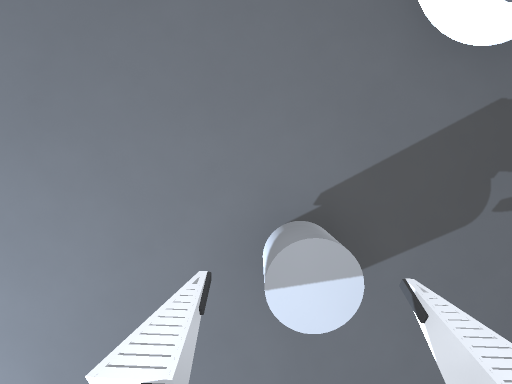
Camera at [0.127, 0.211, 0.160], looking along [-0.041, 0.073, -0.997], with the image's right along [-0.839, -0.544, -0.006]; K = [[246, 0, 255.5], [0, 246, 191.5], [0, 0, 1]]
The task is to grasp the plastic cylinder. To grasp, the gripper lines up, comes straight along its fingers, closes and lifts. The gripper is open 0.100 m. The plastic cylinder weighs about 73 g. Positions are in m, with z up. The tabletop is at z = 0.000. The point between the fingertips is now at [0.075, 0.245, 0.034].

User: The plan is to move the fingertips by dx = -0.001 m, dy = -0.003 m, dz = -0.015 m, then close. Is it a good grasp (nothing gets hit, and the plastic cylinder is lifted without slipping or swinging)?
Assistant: Yes

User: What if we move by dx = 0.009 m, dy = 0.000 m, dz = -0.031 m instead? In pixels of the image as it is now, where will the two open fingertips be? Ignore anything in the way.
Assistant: [208, 247] and [360, 252]
